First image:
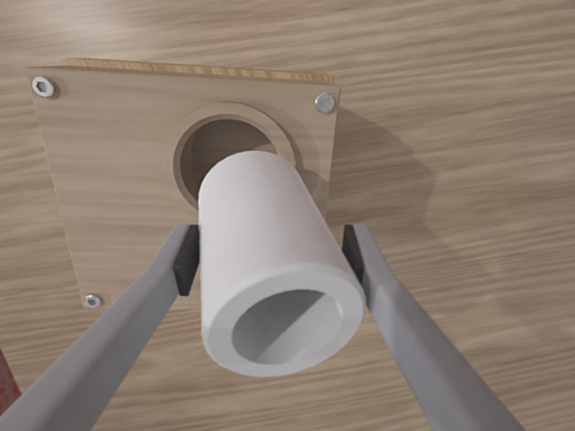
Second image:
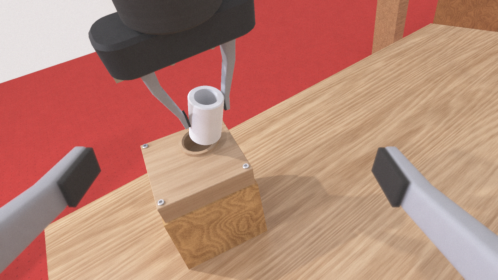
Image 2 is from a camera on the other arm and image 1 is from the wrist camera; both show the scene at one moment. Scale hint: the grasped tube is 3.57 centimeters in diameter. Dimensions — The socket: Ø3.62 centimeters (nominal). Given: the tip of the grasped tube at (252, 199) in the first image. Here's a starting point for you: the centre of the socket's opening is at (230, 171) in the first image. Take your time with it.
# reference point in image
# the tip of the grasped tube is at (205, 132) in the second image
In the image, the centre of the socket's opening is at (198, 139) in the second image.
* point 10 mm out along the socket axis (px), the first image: (227, 180)
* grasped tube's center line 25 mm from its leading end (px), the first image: (265, 245)
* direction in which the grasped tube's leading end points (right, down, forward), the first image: [-0.22, -0.55, 0.80]
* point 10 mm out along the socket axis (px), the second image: (196, 132)
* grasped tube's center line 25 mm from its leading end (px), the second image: (205, 117)
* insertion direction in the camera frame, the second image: [0.10, 0.69, 0.71]
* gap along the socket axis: 10.9 mm
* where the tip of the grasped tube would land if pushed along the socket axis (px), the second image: (207, 139)
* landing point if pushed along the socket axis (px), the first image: (253, 188)
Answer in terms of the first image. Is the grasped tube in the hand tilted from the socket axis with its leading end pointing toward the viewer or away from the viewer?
toward
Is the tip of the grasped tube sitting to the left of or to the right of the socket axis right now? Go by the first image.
right
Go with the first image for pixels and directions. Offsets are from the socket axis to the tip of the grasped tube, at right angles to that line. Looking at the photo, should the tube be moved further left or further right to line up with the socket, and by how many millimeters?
Further left, 9.6 mm
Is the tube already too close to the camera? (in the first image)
No
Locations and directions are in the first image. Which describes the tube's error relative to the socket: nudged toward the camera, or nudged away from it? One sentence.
It's nudged away from the camera.
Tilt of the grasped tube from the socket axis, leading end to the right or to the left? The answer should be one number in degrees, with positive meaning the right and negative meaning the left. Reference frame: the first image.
-12
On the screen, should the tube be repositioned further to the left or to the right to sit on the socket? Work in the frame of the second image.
It should be repositioned further to the left.
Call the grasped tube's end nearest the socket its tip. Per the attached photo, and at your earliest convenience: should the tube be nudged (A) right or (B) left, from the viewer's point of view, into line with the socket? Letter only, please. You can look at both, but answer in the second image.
B
